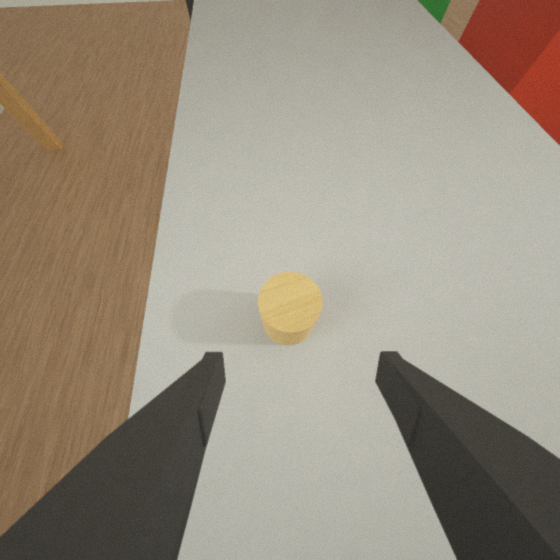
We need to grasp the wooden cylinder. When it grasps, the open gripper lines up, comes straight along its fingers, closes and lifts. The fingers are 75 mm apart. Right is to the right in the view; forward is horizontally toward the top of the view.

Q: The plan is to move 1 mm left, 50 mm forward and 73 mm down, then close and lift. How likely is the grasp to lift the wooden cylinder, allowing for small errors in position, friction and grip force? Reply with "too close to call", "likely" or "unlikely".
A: likely

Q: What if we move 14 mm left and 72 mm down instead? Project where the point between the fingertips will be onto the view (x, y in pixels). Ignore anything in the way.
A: (275, 374)

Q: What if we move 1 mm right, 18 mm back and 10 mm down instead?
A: (302, 407)

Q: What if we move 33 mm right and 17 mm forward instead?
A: (363, 333)

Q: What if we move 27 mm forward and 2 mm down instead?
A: (298, 315)
